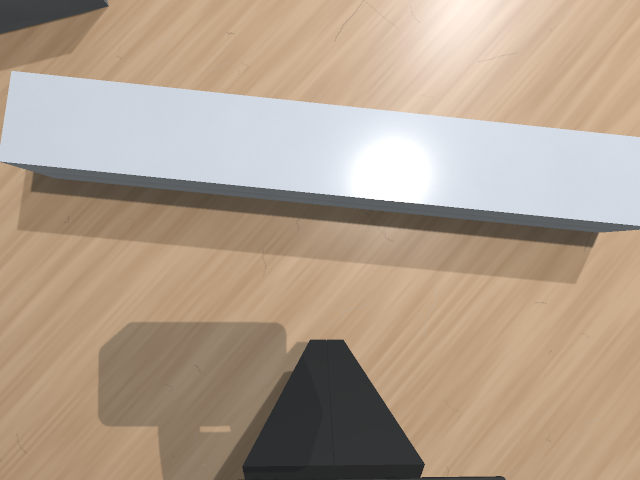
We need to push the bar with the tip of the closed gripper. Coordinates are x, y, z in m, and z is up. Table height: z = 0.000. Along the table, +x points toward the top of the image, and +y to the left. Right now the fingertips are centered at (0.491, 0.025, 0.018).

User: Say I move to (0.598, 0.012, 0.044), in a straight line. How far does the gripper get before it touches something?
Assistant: All the way

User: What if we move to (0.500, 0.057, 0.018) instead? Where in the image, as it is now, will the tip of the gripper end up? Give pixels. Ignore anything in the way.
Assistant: (246, 326)

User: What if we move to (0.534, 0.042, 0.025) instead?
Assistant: (283, 241)
